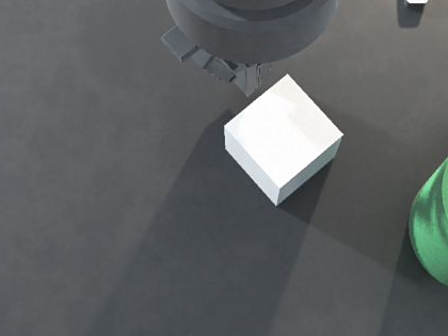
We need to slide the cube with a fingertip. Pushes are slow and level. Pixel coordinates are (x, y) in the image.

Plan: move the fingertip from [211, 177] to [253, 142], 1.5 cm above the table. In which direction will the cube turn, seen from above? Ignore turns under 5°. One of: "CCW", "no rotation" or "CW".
CW
